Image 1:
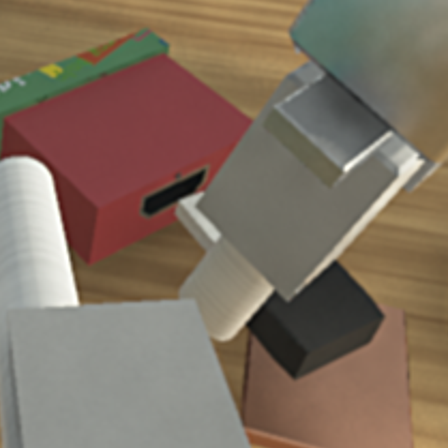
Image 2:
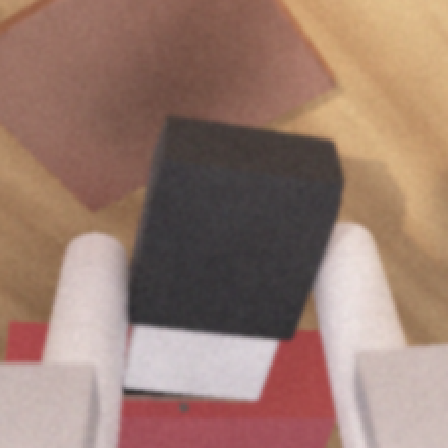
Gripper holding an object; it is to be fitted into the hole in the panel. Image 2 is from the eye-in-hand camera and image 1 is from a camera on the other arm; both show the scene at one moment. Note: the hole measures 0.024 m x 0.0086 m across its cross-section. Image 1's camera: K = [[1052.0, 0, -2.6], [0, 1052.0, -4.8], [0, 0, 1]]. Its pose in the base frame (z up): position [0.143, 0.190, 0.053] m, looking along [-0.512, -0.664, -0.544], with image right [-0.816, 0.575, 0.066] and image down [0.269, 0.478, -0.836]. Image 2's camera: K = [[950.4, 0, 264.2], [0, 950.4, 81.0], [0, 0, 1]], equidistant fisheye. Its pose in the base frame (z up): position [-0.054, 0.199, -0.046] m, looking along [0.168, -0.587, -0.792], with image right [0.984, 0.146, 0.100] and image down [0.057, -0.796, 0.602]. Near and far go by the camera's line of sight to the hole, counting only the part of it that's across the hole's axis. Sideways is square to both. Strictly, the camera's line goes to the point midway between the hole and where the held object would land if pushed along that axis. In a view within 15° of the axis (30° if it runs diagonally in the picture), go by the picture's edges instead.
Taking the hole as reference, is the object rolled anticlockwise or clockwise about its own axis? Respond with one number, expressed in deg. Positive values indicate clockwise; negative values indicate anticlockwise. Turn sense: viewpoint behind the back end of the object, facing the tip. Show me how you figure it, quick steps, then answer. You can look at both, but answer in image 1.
Across its tip, its midline runs from (174, 210) to (241, 186)
Matched to the hole, that would run from (174, 211) to (242, 185)
So it's rolled about 2° clockwise
Answer: 2

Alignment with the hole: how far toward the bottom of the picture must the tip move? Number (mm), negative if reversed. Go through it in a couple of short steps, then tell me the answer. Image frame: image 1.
Tip at (208, 198), hole at (173, 193)
Gap along the axis ≈ 12.2 mm
Pushed straight in, it lands at (178, 172)
Its miss has a component of 19.4 px toward the top of the picture
Scale that way ≈ 3.53 px/mm
Offset = 19.4 / 3.53 = 5.5 mm
Answer: 5.5

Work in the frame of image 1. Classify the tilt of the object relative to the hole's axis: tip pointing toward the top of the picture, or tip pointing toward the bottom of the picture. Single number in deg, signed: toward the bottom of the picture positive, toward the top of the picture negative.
-8

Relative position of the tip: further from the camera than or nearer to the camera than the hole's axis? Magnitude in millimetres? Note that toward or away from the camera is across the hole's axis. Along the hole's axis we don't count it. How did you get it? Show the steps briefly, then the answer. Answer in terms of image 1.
Image 1: tip at (208, 198), hole at (173, 193)
Image 2: tip at (190, 377), hole at (182, 378)
Let g be the gap along the axis, d the offset away from image 1's camera, and s the offset downward in image 1
s ≈ -5.5 mm
In image 1 it looks 7.8 mm out along the axis: 0.89 g + 0.46 d = 7.8
In image 2 it looks 1.4 mm across the axis (right is positive): -0.77 d + 0.63 s = 1.4
Solving: g = 12.0 mm, d = -6.3 mm
Answer: nearer, 6.3 mm
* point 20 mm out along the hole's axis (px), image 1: (224, 237)
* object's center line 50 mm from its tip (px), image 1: (336, 343)
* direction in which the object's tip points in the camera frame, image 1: [-0.49, -0.58, 0.66]
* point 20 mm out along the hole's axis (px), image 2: (191, 314)
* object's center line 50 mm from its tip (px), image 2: (252, 156)
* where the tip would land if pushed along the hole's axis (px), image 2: (184, 413)
